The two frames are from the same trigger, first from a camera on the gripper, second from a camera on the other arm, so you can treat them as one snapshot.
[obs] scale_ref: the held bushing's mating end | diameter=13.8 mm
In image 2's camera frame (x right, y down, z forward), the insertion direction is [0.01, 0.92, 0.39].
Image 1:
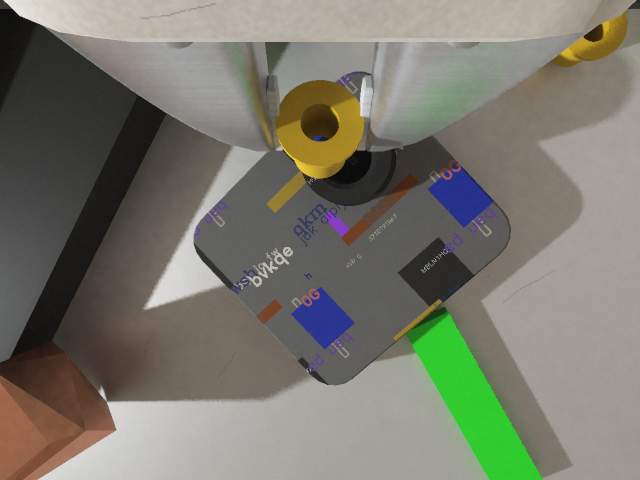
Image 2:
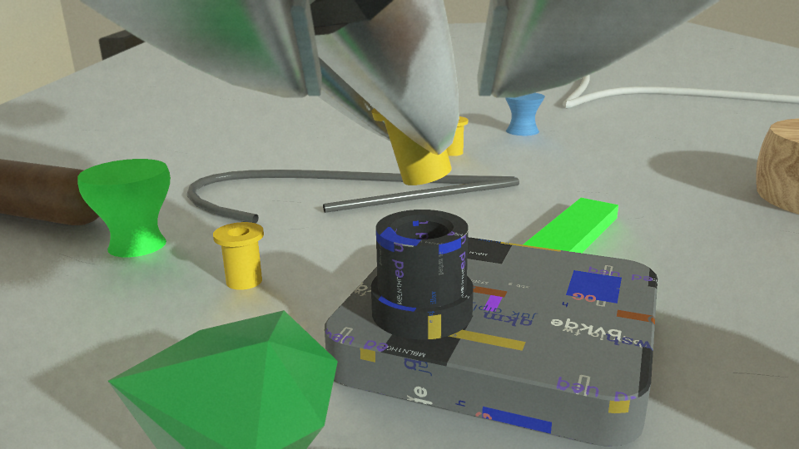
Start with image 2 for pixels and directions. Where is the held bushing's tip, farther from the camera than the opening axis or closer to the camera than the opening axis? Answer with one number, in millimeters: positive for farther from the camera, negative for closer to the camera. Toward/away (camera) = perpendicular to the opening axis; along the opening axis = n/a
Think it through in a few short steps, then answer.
Tip at [427, 174], opening at [421, 226]
Gap along the axis ≈ 17.4 mm
Pushed straight in, it lands at [427, 233]
Its miss has a component of 6.7 px closer to the camera
Scale that way ≈ 1.39 px/mm
Offset = 6.7 / 1.39 = 4.8 mm
So: -4.8

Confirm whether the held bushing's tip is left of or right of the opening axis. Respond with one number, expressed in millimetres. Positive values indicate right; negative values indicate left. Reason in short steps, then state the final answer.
Tip at [427, 174], opening at [421, 226]
Gap along the axis ≈ 17.4 mm
Pushed straight in, it lands at [427, 233]
Its miss has a component of 5.2 px right
Scale that way ≈ 3.49 px/mm
Offset = 5.2 / 3.49 = 1.5 mm
So: 1.5

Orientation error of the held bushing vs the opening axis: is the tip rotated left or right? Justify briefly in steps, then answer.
Tip at [427, 174]
10 mm back along its center line: [417, 140]
If it were straight, that would be at [427, 139]
The difference has a component of 10.2 px left
At about 3.74 px/mm, that's 10.2 / 3.74 = 2.7 mm
Its rear end leans asin(2.7 / 10) = 16° that way, so its tip points right
So: right

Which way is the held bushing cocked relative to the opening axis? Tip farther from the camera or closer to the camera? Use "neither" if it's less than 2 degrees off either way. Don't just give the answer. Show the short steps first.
Tip at [427, 174]
10 mm back along its center line: [417, 140]
If it were straight, that would be at [427, 139]
The difference has a component of 0.1 px farther from the camera
At about 1.02 px/mm, that's 0.1 / 1.02 = 0.1 mm
Its rear end leans asin(0.1 / 10) = 1° that way, so its tip points closer to the camera
So: neither
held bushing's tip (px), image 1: [319, 152]
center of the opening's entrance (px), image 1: [344, 157]
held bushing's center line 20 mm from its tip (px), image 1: [319, 124]
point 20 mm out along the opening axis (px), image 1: [338, 154]
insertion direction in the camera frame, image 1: [0.13, -0.14, 0.98]
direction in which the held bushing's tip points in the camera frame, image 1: [0.00, 0.10, 0.99]
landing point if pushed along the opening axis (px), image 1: [327, 154]

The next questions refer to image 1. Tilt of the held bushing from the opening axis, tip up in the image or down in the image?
down

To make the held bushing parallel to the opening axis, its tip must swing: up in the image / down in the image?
up
